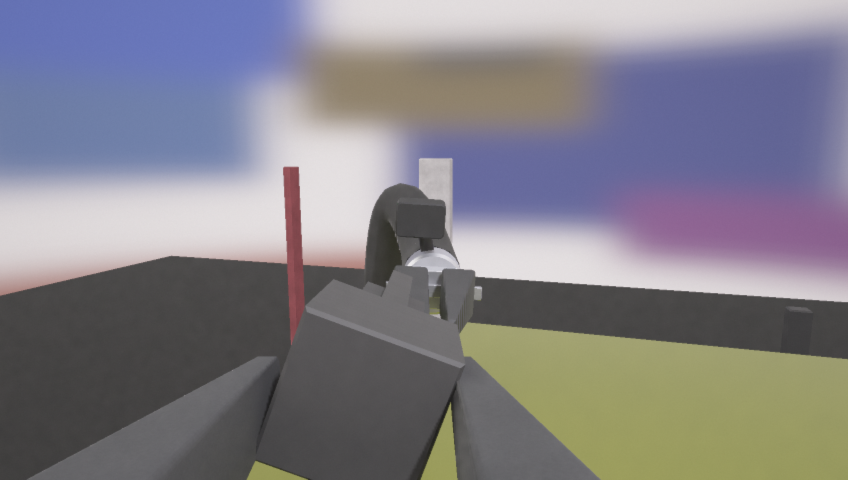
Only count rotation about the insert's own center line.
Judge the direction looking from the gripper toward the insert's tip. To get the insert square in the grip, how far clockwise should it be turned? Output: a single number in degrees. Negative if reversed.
-20.4
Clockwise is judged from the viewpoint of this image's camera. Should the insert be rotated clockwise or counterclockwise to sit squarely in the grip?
Counterclockwise
